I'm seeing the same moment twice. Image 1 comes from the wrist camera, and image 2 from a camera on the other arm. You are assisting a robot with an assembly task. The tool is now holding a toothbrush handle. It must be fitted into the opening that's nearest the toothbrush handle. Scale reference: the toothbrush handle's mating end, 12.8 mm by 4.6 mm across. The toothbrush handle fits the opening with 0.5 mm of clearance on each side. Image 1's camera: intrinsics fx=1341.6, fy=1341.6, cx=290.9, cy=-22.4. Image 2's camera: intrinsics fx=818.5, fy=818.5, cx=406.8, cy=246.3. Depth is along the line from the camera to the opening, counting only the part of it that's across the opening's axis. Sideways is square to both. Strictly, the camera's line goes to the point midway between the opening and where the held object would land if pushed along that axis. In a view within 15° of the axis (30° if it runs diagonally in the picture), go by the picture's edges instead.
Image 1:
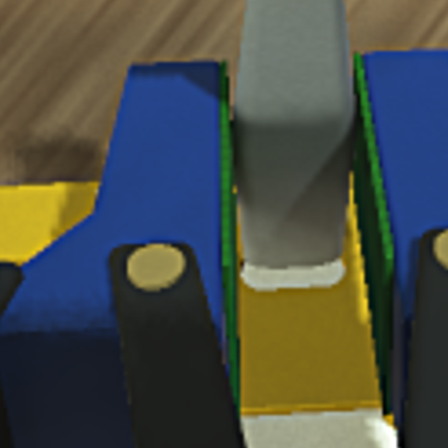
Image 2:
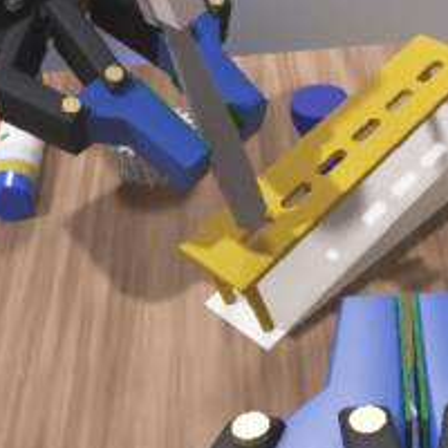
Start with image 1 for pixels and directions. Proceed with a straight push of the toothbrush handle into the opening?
Yes. It's lined up and straight, so guide it straight in.
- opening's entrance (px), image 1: (292,266)
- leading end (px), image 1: (292,257)
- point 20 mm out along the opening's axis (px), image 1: (293,216)
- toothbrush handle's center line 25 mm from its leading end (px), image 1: (293,190)
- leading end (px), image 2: (254,223)
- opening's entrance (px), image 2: (257,230)
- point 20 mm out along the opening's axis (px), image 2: (241,191)
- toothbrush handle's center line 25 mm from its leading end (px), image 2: (234,173)
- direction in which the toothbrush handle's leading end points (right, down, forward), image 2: [0.11, 0.60, 0.79]
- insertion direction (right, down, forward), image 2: [0.11, 0.60, 0.79]
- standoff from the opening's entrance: 3.8 mm
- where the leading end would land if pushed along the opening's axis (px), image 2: (257,230)
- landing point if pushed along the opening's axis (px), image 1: (292,266)
